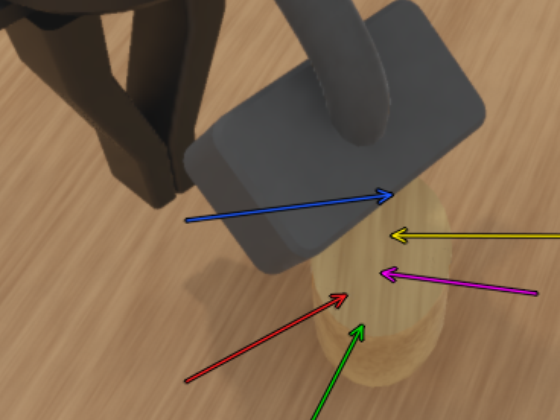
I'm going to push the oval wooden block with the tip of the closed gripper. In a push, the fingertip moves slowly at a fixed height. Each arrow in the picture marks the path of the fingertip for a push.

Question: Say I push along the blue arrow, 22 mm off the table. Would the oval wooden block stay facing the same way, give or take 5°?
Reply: No
